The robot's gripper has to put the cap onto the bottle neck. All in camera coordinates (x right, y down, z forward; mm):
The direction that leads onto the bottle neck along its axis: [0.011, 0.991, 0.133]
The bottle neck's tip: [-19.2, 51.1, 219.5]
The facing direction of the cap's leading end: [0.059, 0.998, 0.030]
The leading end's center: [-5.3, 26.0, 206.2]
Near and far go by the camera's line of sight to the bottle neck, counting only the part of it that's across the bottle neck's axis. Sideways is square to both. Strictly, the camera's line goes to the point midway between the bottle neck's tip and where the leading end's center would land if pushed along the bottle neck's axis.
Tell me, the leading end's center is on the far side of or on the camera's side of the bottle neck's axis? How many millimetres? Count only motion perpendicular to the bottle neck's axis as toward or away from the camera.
10.7 mm to the camera's side
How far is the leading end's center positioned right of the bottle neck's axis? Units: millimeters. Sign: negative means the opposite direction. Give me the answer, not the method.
13.5
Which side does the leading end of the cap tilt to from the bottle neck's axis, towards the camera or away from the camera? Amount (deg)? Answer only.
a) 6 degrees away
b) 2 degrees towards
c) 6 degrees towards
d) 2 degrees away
c
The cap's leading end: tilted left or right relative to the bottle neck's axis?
right
